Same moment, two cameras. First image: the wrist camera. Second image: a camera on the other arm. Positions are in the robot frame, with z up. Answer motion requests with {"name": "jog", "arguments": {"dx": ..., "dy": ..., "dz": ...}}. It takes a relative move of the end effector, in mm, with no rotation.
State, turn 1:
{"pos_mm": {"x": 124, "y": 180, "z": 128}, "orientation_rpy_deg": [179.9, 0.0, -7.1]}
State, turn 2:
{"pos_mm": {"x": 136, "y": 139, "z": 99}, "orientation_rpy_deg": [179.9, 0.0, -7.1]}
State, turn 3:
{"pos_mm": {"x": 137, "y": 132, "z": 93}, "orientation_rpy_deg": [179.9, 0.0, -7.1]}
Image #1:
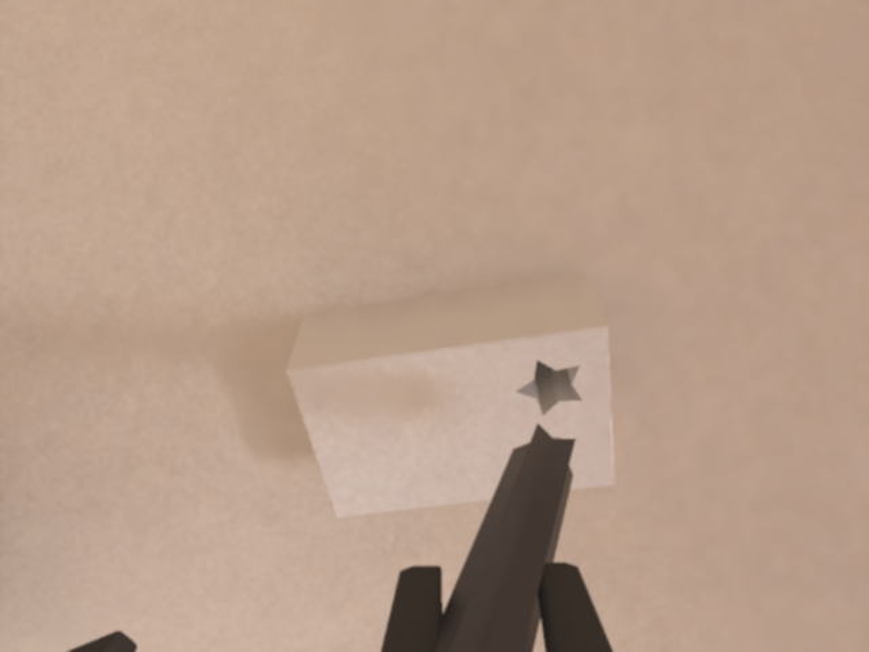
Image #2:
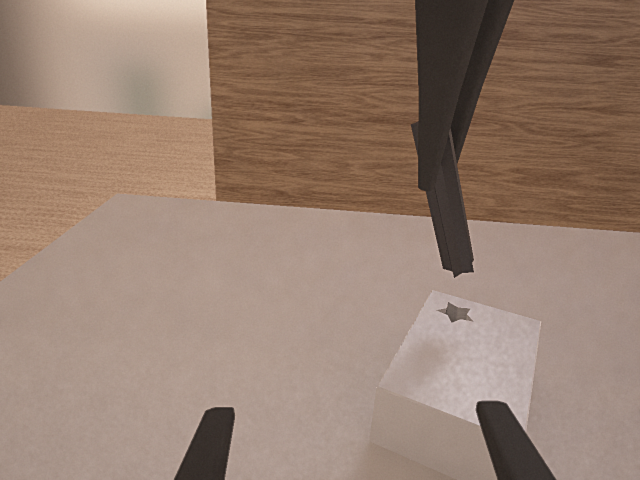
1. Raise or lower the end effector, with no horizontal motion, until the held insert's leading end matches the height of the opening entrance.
{"name": "jog", "arguments": {"dx": 0, "dy": 0, "dz": -25}}

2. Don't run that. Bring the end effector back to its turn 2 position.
{"name": "jog", "arguments": {"dx": -1, "dy": 7, "dz": 6}}

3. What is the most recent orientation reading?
[179.9, 0.0, -7.1]

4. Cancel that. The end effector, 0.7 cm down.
{"name": "jog", "arguments": {"dx": 0, "dy": 0, "dz": -7}}
